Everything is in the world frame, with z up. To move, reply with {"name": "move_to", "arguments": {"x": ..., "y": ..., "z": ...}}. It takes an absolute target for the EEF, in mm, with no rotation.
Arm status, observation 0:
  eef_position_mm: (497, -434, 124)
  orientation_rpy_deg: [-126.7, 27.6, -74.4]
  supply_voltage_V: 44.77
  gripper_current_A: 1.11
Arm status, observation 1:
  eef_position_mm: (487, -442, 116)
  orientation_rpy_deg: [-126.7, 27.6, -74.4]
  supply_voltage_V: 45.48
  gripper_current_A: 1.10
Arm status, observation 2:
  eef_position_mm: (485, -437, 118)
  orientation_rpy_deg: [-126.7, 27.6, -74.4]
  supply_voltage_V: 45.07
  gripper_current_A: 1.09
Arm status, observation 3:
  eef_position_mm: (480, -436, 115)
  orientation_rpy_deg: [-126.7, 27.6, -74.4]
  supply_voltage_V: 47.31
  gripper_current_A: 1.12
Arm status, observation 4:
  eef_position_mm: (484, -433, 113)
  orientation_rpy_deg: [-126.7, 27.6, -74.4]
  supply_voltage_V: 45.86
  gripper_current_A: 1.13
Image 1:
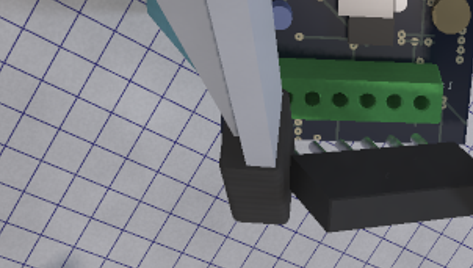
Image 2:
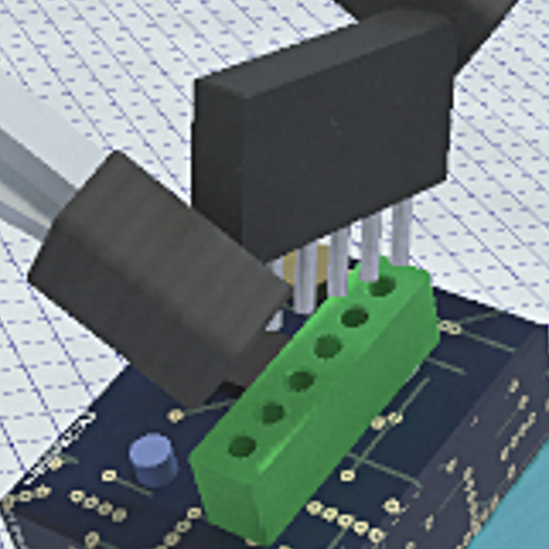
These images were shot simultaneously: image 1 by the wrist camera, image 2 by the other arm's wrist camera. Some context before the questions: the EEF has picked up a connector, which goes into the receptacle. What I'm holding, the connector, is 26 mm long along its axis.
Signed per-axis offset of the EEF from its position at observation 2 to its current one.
(-1, 4, -5)
